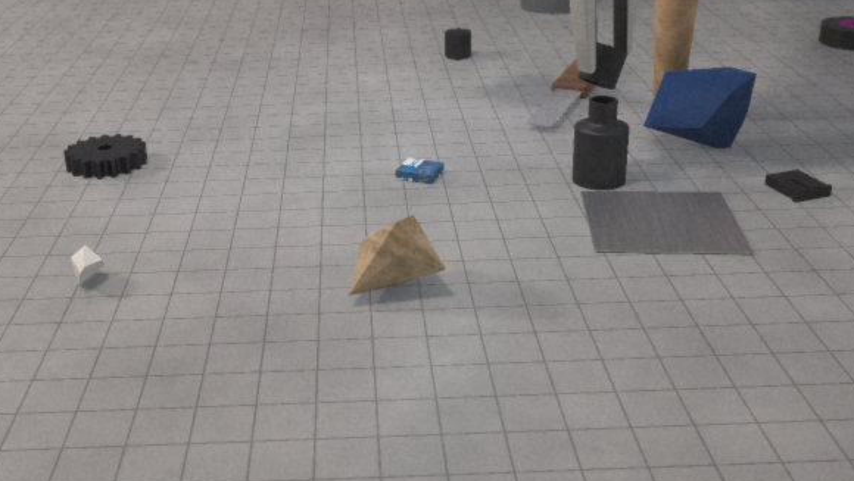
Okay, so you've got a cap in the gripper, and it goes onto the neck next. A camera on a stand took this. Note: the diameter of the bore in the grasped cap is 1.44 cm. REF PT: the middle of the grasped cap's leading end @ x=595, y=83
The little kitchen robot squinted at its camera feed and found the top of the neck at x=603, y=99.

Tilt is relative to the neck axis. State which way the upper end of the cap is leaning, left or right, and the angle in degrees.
Right, 17 degrees
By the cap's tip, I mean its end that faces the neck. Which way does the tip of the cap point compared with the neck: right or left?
Left
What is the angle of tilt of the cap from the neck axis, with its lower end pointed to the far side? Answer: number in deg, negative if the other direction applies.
-23
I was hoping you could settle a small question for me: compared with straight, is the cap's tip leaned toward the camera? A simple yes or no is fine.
Yes
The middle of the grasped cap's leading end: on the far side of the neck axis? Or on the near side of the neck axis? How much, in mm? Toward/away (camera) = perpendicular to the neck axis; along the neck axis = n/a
Hard to tell from this view: somewhere between 6.0 mm to the near side and 4.0 mm to the far side. I'd look again from closer, or from another side.
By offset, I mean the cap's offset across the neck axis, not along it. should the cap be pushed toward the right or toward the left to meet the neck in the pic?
toward the right
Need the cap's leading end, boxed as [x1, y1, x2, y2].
[577, 77, 614, 90]
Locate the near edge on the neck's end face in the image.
x=603, y=104
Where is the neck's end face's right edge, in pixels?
x=618, y=100
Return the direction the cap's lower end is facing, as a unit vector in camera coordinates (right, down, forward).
[-0.34, 0.94, 0.08]
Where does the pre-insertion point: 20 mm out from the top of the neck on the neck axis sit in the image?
x=606, y=58
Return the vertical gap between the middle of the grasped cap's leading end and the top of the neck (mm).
8.9 mm
